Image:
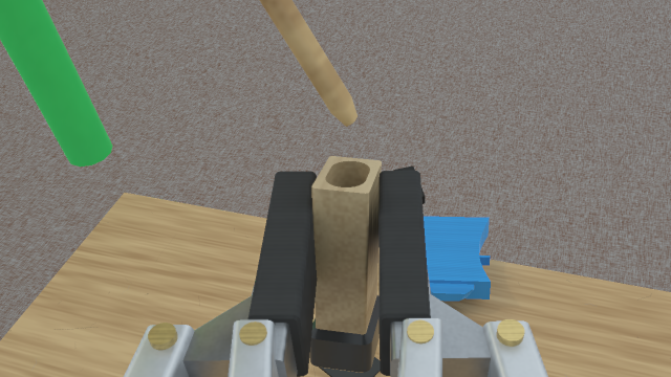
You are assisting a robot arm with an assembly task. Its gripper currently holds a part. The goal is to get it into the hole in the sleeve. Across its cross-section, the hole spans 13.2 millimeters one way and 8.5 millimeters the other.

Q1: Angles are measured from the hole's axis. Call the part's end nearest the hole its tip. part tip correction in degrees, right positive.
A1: -32

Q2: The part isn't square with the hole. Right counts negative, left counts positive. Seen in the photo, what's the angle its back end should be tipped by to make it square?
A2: -32°

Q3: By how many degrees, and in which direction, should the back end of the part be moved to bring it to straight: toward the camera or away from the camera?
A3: 8°, toward the camera

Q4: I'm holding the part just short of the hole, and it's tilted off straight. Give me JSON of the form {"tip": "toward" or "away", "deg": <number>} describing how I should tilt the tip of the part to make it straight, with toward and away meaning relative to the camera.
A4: {"tip": "away", "deg": 8}

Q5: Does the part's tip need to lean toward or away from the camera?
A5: It needs to lean away from the camera.

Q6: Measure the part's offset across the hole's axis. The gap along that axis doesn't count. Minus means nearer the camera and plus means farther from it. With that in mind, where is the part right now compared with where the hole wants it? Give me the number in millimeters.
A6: +4.0 mm

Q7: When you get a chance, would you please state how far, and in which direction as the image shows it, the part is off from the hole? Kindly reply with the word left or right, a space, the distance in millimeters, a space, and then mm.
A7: right 0.7 mm

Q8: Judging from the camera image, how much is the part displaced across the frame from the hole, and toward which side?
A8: 0.7 mm toward the right

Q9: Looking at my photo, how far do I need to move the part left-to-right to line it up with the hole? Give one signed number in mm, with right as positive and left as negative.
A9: -0.7 mm
